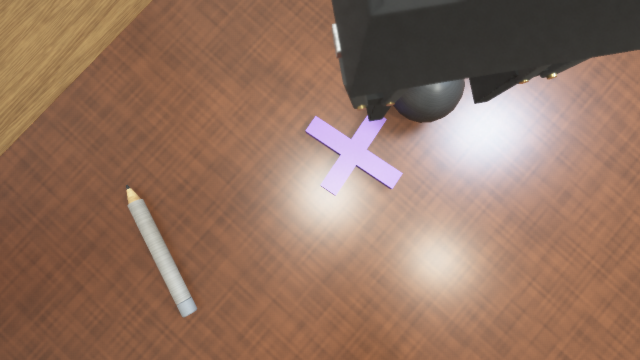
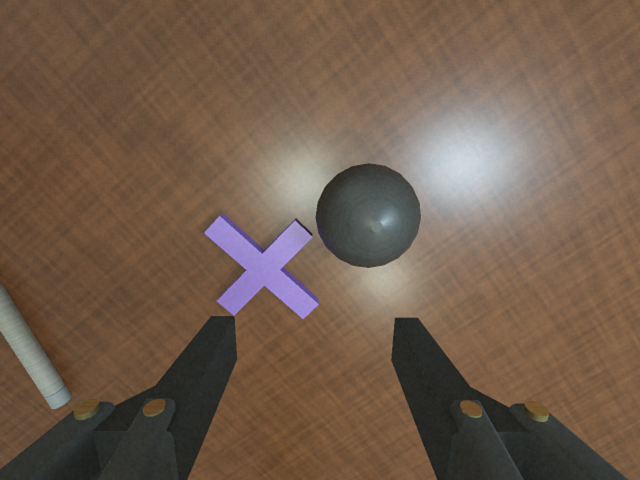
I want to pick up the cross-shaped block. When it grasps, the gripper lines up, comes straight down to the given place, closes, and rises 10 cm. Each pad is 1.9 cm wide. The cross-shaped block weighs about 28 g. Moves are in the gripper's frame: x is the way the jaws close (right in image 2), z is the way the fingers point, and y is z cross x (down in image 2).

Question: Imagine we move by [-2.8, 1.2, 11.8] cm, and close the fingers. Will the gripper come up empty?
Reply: Yes.

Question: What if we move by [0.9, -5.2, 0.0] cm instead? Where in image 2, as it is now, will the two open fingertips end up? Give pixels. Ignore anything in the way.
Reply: [252, 204] and [428, 206]

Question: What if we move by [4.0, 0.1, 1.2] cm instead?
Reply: [338, 324] and [479, 325]

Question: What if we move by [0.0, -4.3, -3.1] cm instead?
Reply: [194, 254] and [435, 257]

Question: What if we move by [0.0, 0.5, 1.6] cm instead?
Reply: [246, 328] and [383, 329]

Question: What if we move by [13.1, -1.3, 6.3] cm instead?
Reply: [487, 260] and [590, 261]

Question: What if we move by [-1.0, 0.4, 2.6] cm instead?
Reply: [228, 314] and [357, 315]

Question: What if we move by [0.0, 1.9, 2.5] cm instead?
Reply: [251, 344] and [377, 345]

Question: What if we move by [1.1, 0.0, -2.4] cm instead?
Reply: [251, 382] and [447, 383]
